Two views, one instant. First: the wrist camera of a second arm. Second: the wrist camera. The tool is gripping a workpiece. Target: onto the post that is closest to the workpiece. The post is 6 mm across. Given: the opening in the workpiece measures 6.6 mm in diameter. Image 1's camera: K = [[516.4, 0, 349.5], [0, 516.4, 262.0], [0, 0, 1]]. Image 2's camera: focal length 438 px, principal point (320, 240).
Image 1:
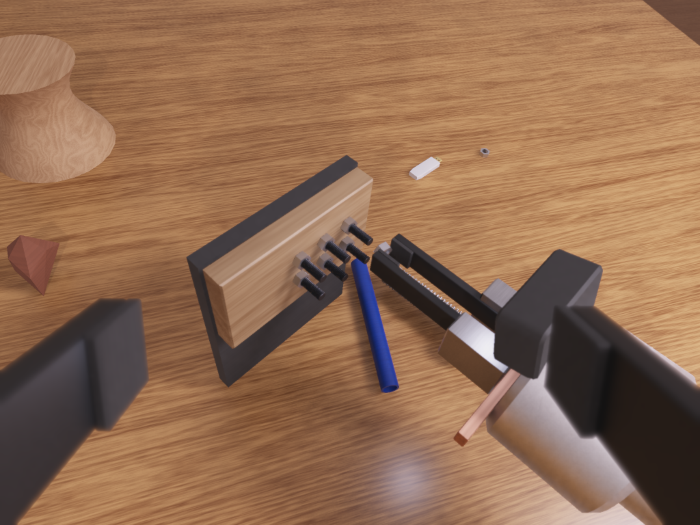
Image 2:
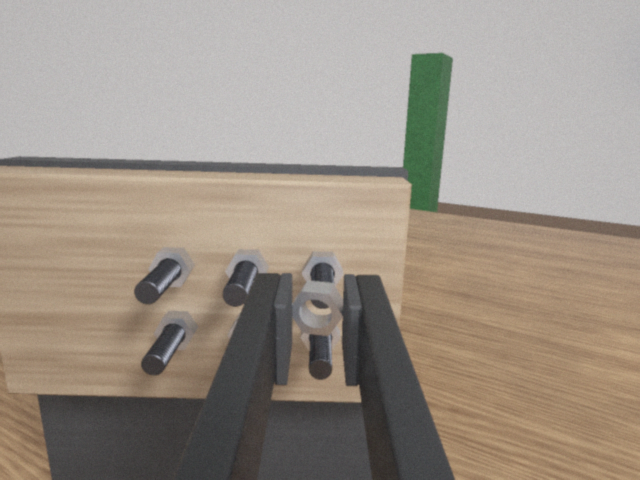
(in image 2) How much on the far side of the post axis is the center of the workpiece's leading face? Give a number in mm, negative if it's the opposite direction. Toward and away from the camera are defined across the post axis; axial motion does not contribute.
-2.8

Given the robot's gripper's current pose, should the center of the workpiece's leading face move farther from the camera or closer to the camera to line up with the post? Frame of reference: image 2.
Farther

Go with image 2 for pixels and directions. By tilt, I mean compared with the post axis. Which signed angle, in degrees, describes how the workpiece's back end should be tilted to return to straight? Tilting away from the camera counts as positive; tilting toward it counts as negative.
-5.5°

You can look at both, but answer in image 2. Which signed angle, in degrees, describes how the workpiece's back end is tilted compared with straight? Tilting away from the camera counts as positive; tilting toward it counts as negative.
+5.5°

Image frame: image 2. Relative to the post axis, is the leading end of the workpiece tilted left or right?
Right

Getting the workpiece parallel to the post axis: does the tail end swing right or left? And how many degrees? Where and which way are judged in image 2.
Right, 11.1°
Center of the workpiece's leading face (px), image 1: (380, 247)
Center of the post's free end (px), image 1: (370, 242)
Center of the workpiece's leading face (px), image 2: (320, 301)
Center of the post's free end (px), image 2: (322, 298)
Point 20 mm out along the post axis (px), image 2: (323, 341)
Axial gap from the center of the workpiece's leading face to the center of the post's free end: 8.3 mm
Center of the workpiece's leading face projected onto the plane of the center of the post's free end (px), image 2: (320, 286)
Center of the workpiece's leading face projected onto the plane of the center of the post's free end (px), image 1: (370, 239)
